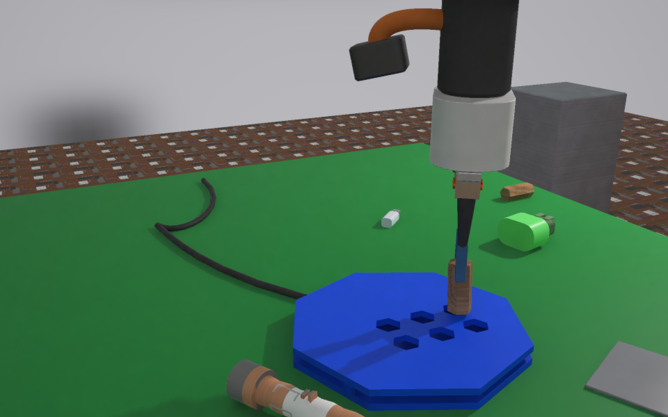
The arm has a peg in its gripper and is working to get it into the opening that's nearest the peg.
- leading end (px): (459, 310)
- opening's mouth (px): (455, 309)
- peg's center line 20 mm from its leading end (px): (459, 287)
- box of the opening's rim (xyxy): [443, 303, 467, 315]
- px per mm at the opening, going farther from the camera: 0.6
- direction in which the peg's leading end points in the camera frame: [0.04, 0.95, 0.30]
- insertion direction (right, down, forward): [0.00, 0.94, 0.34]
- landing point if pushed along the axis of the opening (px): (459, 312)
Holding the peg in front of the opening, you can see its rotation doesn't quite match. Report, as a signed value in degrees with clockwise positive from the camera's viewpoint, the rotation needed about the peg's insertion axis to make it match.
-18 degrees
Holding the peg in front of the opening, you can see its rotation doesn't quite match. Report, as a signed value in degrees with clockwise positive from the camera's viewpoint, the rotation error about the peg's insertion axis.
+18 degrees
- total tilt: 3°
